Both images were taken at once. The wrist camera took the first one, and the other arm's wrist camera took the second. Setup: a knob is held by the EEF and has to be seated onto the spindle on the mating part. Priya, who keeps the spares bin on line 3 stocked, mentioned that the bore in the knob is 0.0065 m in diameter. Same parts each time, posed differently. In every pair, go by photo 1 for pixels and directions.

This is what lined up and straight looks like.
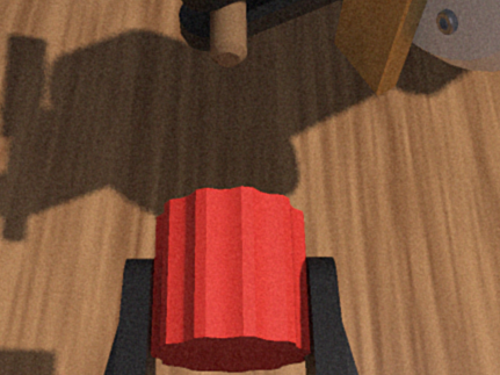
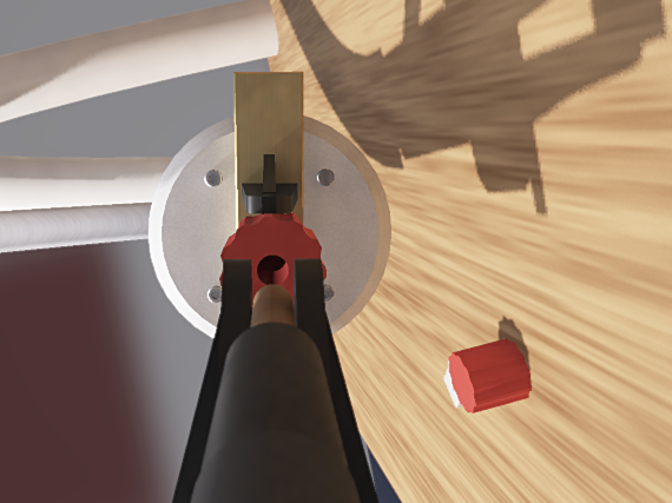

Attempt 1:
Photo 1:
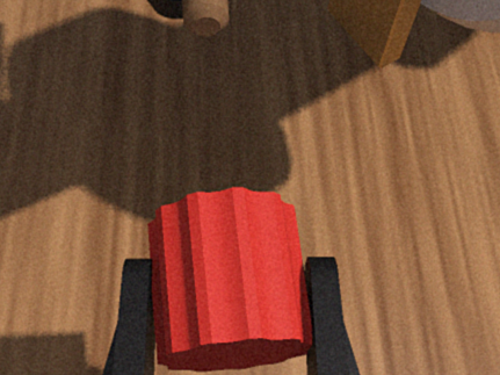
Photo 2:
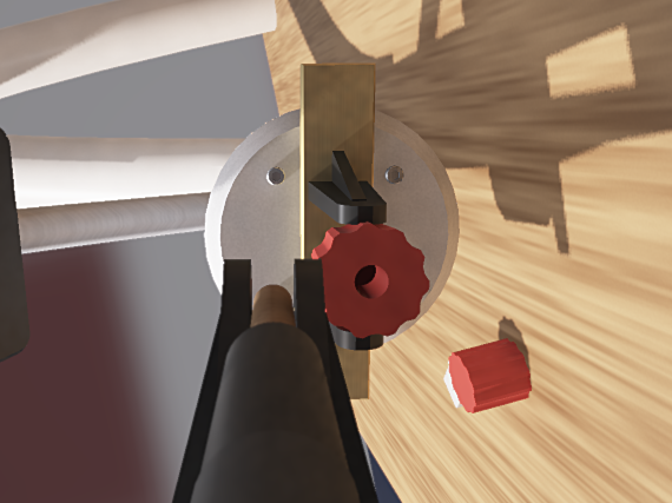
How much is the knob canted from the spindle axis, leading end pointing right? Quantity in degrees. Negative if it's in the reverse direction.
-2.8
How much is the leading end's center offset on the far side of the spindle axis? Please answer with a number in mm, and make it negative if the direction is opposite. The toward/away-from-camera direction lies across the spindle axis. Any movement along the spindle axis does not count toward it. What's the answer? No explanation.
18.8

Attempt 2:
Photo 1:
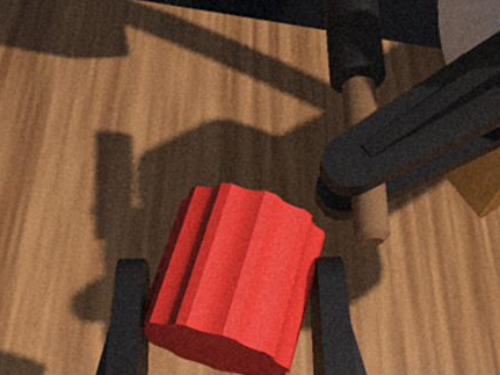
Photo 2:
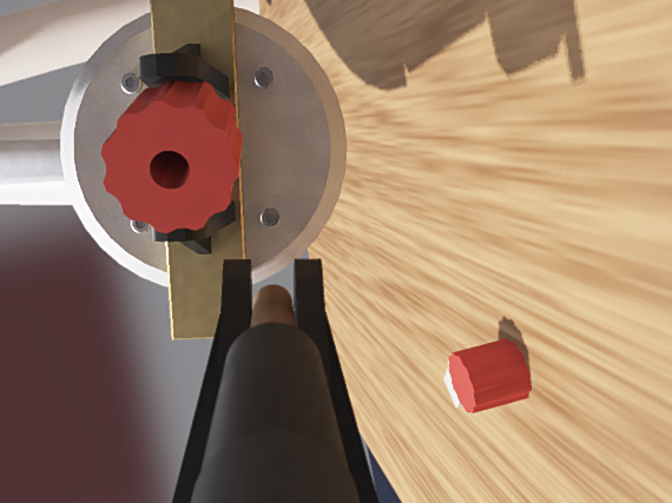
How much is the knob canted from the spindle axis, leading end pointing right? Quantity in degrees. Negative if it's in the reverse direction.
16.3
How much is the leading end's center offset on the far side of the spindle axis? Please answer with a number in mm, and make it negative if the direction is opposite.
-18.6

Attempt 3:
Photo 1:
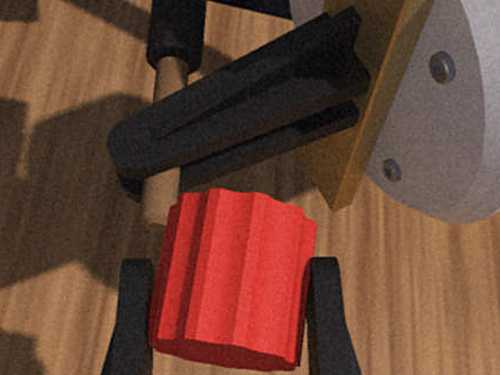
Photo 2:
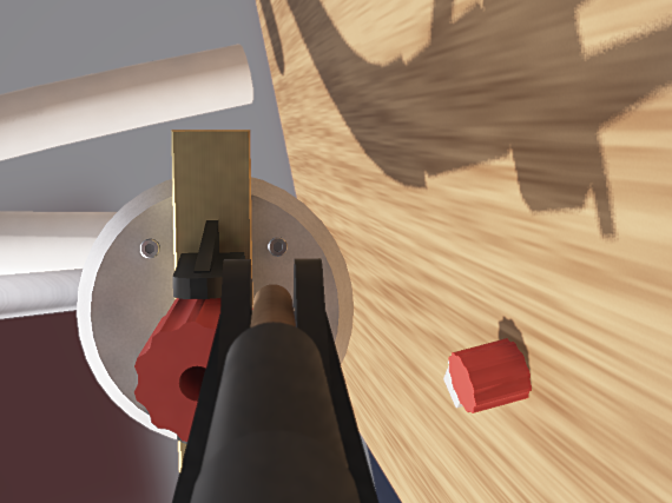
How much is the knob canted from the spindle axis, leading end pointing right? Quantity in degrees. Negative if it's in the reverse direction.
5.1
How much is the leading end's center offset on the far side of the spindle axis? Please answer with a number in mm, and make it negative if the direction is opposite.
-14.0

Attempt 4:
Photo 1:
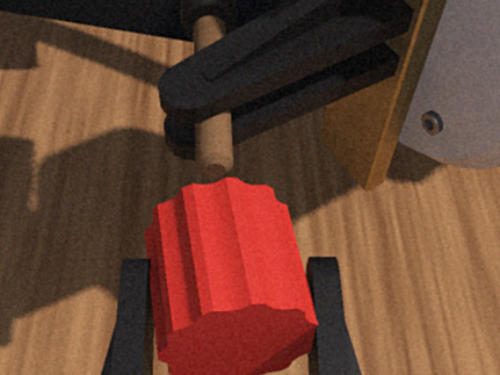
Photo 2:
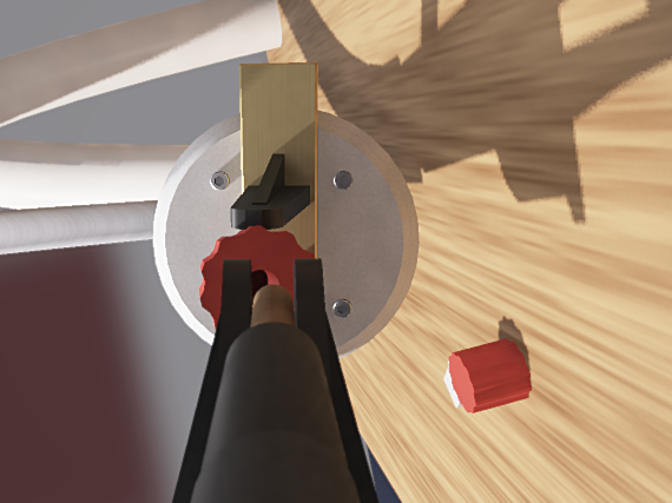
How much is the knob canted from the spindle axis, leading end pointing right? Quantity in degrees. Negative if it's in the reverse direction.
-6.8
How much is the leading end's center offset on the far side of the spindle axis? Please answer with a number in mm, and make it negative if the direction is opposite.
-2.0
